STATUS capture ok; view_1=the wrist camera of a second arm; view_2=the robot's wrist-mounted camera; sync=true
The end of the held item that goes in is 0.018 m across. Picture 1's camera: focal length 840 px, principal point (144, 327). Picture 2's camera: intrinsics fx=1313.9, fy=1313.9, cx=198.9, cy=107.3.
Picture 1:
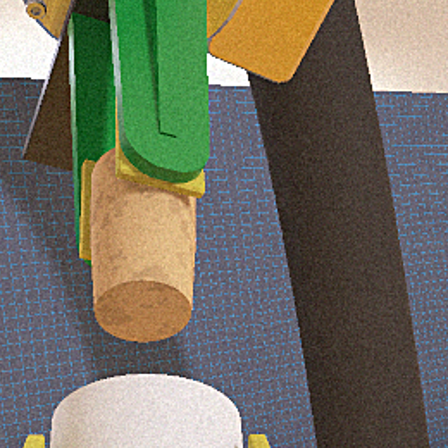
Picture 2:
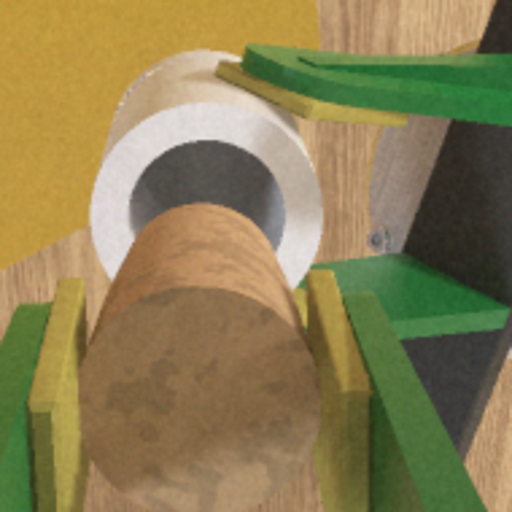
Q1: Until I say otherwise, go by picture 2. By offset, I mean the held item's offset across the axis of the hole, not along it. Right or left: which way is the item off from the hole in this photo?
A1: It's off to the left.
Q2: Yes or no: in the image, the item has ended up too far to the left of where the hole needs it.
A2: Yes
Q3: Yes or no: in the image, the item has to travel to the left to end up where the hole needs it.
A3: No
